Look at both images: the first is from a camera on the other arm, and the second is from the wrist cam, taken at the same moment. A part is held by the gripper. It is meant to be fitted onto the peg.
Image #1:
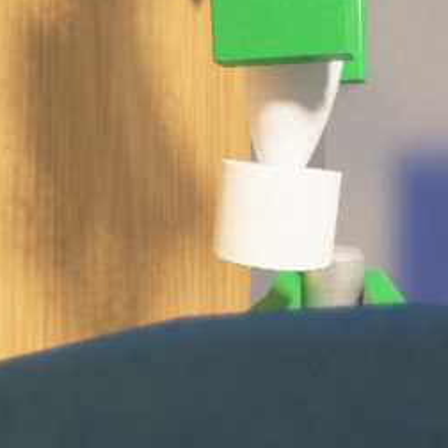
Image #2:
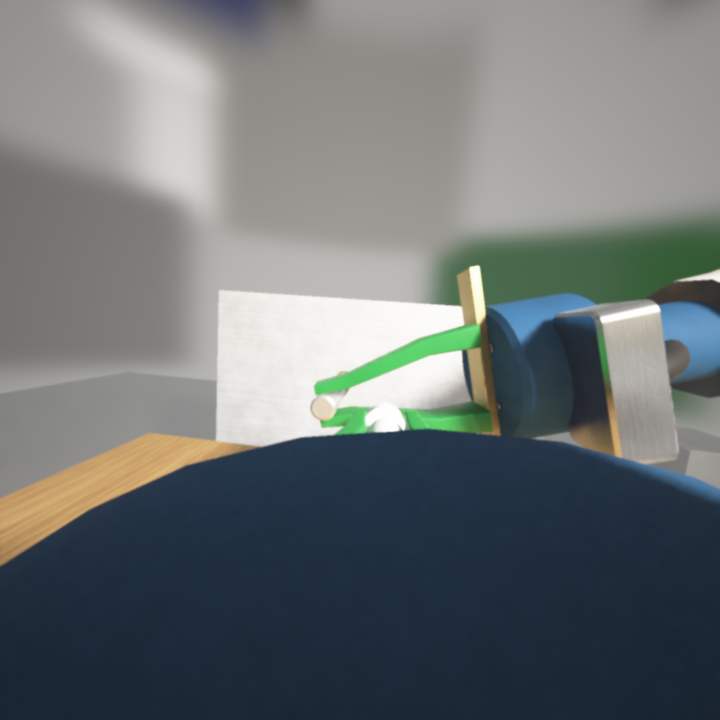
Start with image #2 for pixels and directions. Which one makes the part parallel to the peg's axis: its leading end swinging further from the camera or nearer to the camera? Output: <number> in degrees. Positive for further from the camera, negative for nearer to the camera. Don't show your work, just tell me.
-4.9
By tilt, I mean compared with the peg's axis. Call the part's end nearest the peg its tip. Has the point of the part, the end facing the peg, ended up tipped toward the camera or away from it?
Away from it
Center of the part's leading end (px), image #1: (272, 257)
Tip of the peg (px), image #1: (333, 249)
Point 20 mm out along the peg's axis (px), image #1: (335, 162)
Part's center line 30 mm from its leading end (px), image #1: (290, 79)
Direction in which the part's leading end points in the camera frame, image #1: [-0.11, 0.99, 0.08]
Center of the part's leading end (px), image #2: (383, 421)
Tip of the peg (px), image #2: (322, 408)
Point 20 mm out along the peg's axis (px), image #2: (314, 418)
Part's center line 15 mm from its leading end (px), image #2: (384, 428)
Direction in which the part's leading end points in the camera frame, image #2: [0.06, 0.00, 1.00]
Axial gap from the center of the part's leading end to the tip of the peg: 3.5 mm
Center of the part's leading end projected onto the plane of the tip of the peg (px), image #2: (383, 420)
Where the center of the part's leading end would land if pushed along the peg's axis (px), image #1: (271, 277)
